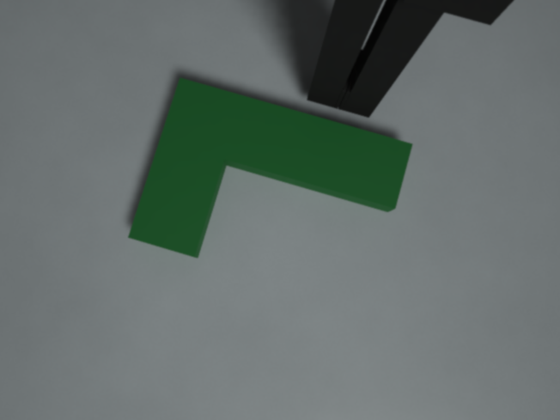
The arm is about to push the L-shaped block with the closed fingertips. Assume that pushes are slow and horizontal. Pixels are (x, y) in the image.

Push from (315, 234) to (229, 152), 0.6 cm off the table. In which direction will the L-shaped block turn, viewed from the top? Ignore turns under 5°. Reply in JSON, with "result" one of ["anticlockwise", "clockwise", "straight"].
{"result": "straight"}
